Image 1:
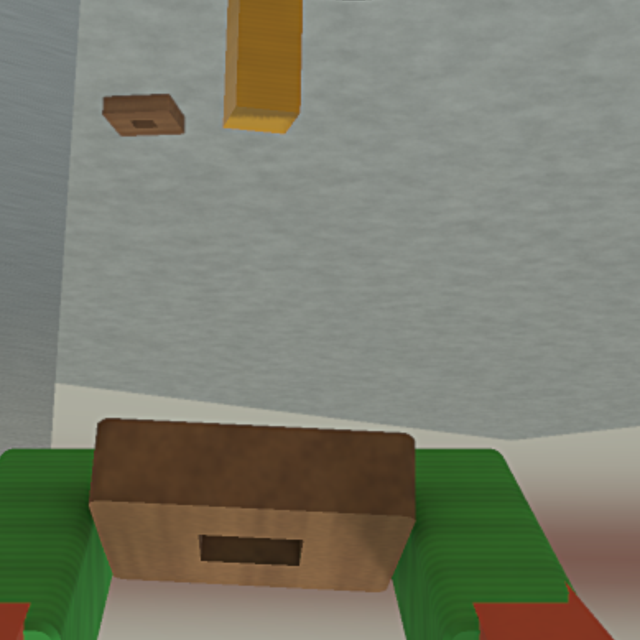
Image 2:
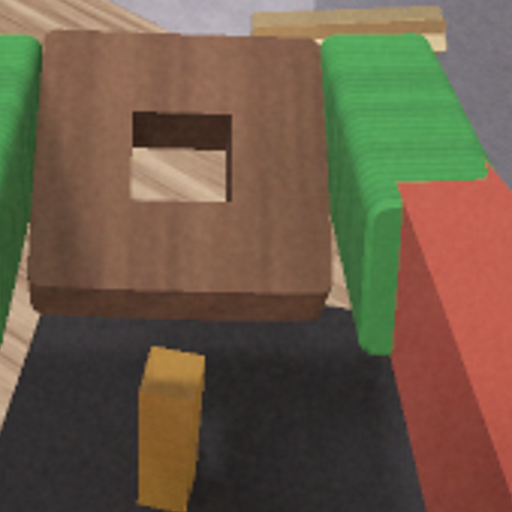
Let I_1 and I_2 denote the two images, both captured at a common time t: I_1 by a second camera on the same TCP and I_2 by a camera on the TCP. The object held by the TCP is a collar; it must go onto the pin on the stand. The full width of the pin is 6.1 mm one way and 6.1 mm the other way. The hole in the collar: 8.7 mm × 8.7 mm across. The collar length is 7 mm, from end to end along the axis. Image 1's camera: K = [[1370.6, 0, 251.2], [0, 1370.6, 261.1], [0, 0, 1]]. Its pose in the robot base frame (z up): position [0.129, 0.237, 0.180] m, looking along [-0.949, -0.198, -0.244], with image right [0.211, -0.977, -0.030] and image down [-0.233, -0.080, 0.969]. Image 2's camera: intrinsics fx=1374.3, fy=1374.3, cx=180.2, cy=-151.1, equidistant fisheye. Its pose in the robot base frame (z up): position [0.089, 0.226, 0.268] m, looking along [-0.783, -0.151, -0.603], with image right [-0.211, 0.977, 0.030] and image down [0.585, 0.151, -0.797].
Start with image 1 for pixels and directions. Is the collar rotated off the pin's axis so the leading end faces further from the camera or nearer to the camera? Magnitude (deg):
further, 12.3 degrees
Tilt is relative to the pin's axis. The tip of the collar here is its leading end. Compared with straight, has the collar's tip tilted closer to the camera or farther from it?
Farther from the camera.
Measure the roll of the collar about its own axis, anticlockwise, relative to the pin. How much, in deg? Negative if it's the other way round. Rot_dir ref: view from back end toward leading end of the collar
12.2
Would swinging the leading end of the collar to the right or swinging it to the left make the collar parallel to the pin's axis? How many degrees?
left, 1.2 degrees
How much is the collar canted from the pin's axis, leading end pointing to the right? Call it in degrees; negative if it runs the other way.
1.2
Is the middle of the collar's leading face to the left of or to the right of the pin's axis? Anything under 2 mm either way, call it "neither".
neither
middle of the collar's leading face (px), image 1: [254, 473]
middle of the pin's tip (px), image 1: [261, 120]
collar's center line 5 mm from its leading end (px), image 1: [251, 529]
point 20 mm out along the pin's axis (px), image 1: [254, 330]
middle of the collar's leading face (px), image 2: [178, 191]
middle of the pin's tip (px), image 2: [172, 373]
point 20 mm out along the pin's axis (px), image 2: [177, 270]
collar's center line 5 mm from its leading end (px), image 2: [180, 166]
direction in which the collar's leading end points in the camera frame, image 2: [-0.05, 0.65, 0.76]
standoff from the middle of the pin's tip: 32.8 mm
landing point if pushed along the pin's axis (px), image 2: [169, 374]
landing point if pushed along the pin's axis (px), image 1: [264, 120]
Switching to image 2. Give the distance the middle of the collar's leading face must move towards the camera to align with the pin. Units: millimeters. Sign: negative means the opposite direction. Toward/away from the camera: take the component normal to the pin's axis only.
-0.2
